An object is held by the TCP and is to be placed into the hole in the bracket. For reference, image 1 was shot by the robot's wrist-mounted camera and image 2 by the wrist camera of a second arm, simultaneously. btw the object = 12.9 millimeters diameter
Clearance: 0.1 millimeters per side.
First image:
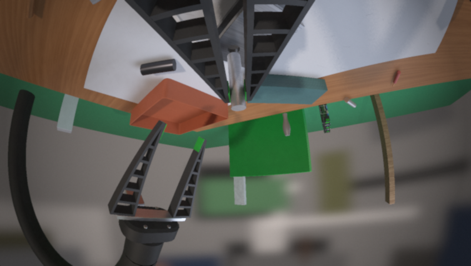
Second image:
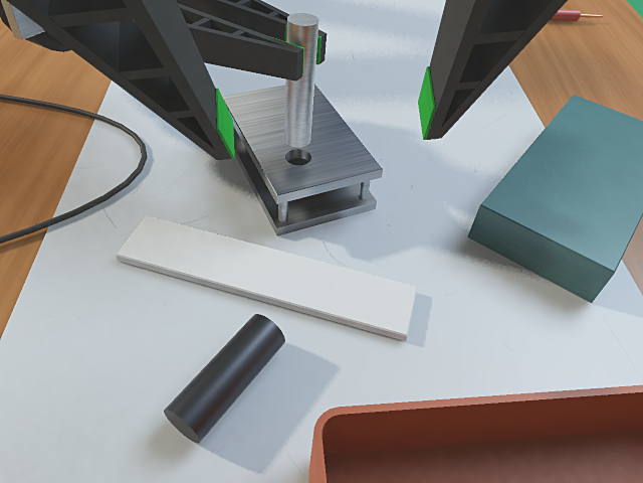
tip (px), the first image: (233, 56)
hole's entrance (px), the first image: (233, 49)
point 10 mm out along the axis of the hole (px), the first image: (234, 56)
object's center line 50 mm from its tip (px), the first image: (237, 100)
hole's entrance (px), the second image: (298, 157)
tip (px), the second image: (297, 139)
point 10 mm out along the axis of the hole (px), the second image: (298, 140)
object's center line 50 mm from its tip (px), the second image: (302, 37)
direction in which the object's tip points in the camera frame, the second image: [-0.07, 0.70, 0.71]
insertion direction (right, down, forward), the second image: [-0.06, 0.67, 0.74]
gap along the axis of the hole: 11 mm
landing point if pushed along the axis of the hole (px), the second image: (296, 157)
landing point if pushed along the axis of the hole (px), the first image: (233, 48)
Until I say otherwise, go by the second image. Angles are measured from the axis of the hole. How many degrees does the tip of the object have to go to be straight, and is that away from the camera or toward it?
2°, away from the camera
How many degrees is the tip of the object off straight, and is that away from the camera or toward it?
2°, toward the camera
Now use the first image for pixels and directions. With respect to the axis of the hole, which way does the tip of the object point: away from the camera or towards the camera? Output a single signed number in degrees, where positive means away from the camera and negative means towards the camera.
1
